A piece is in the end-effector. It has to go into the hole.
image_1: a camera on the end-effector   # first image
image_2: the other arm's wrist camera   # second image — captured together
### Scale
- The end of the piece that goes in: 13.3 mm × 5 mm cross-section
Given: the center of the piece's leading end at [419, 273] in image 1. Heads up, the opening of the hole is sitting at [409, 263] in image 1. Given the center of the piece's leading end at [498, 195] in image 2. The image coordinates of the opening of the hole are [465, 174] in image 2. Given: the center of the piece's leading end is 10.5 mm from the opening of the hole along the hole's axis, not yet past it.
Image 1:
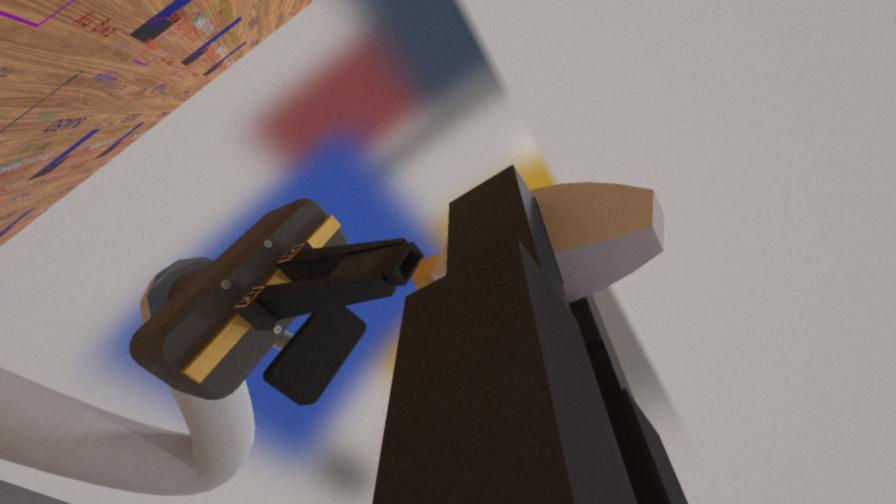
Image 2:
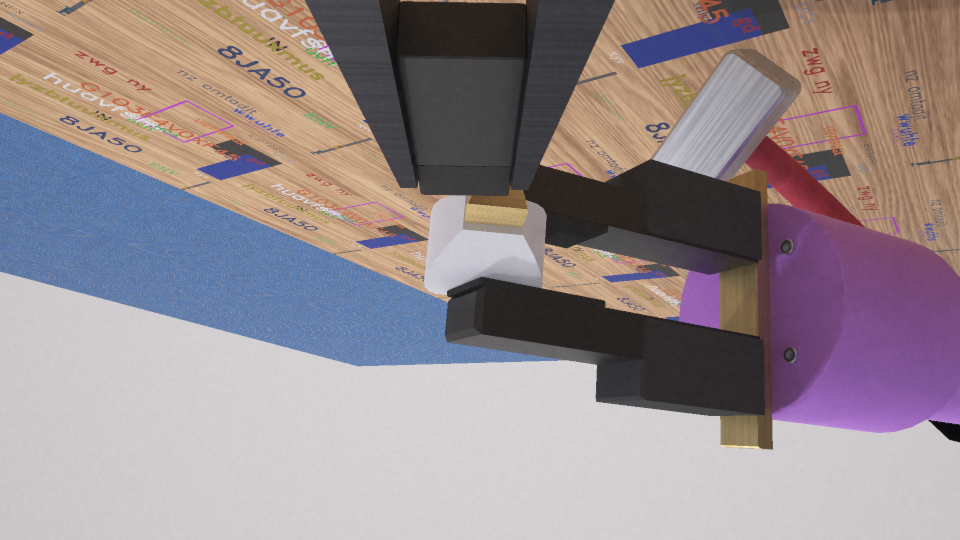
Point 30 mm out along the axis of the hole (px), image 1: [466, 253]
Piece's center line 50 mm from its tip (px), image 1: [536, 247]
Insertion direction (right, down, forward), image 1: [-0.75, 0.13, 0.65]
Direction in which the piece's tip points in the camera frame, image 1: [-0.75, 0.19, 0.64]
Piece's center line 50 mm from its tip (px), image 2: [484, 256]
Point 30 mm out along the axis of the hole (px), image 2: [466, 225]
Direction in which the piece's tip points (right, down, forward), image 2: [0.05, -0.25, -0.97]
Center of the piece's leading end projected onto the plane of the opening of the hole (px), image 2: [500, 175]
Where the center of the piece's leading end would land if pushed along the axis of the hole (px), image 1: [401, 275]

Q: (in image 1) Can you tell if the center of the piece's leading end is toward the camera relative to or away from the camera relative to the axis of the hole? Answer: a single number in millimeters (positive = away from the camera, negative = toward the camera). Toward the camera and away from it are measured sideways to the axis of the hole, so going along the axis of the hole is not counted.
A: -5

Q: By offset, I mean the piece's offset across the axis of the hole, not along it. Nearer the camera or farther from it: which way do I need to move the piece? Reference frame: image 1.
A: Farther from it.

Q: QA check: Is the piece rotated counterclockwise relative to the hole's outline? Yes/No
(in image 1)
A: Yes

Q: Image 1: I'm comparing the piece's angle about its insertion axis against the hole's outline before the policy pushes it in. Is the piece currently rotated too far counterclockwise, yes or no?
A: Yes.

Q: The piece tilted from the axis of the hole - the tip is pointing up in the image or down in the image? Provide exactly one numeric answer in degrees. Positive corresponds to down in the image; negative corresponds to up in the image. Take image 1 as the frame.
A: 3

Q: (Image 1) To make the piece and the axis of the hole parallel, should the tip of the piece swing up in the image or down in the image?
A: Up

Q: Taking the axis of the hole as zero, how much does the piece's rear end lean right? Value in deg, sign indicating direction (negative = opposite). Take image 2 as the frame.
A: -2

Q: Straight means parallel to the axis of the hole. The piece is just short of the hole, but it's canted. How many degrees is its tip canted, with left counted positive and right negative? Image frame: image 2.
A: -2°
